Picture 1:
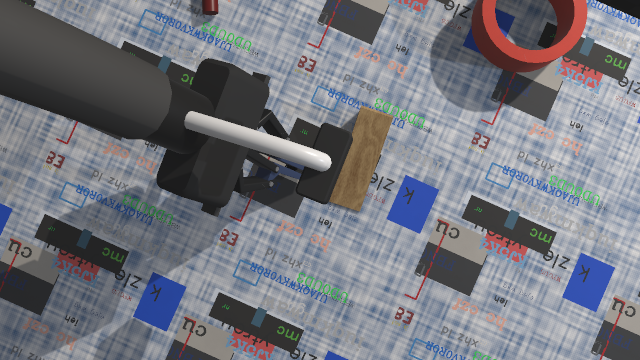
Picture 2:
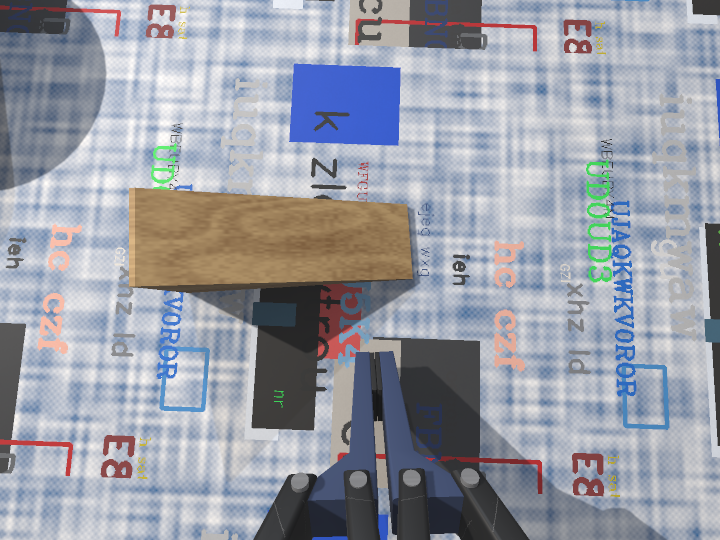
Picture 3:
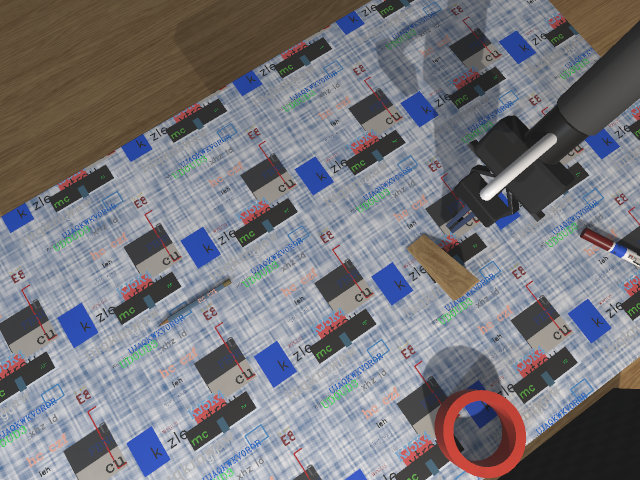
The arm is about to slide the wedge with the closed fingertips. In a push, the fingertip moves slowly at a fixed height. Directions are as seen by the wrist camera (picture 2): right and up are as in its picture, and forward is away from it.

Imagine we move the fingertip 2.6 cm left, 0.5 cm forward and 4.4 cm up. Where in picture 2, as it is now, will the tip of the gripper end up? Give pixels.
(310, 258)

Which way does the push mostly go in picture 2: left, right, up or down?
up

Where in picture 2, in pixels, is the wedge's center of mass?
(257, 245)

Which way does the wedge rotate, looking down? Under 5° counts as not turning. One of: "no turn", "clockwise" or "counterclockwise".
counterclockwise

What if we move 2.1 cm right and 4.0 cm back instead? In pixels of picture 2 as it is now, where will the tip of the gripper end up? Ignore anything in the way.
(450, 401)

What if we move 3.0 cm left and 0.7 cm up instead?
(299, 350)

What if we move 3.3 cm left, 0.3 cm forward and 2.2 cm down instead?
(292, 420)

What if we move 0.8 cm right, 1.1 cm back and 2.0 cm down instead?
(396, 428)

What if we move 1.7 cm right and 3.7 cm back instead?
(434, 397)
